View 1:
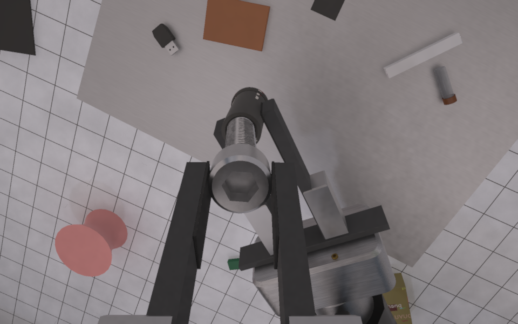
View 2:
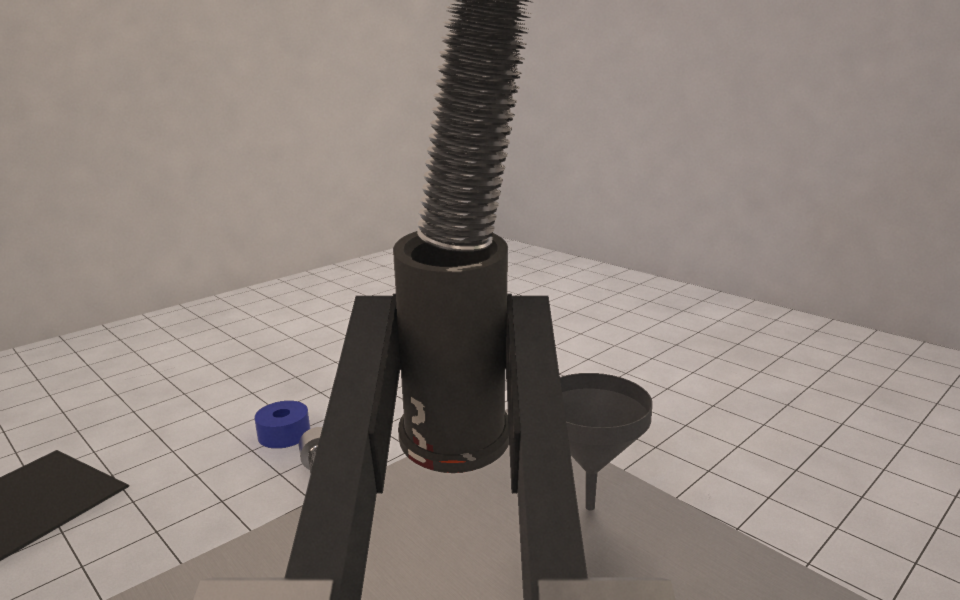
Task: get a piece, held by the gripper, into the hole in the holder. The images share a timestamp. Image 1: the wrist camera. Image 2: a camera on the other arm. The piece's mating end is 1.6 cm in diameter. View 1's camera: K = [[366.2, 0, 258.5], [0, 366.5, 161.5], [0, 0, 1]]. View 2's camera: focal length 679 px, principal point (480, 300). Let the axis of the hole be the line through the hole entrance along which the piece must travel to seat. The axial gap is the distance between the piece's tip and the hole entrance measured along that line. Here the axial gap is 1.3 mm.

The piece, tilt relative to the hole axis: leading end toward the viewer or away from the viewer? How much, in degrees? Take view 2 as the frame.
Toward, 1 deg
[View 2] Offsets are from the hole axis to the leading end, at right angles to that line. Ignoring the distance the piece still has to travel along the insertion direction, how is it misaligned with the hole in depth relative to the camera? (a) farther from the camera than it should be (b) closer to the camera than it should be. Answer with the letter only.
a
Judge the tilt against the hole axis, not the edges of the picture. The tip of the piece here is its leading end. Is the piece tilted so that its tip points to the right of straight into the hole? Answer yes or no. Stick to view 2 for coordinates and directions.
no
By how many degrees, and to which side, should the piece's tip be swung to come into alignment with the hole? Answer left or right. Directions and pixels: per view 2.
9 degrees, right
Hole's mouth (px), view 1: (241, 131)
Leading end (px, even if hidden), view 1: (240, 129)
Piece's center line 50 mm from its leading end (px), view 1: (240, 161)
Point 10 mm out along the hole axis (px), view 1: (238, 138)
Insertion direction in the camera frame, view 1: [0.09, -0.45, 0.89]
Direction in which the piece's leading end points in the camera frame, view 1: [-0.04, -0.37, 0.93]
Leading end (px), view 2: (454, 238)
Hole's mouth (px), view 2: (450, 247)
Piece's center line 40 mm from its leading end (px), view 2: (485, 32)
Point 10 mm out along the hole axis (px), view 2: (449, 200)
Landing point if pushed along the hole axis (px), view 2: (454, 244)
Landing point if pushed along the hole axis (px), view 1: (241, 128)
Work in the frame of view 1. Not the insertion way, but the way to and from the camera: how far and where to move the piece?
2 mm farther from the camera
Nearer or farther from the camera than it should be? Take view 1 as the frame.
nearer
